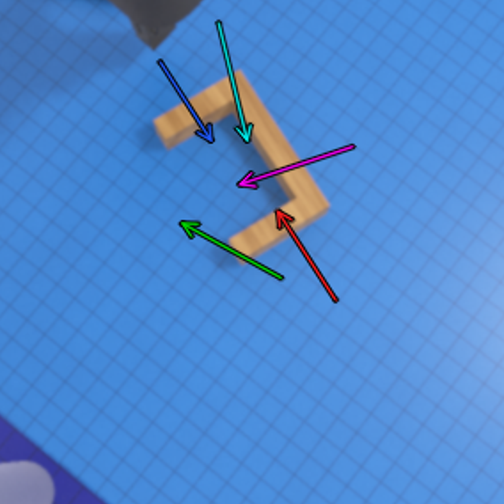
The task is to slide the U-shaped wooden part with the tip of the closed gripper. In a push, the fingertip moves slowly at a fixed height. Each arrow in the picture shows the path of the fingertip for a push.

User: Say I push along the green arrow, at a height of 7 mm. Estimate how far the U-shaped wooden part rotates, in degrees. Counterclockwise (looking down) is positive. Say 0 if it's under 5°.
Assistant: -36
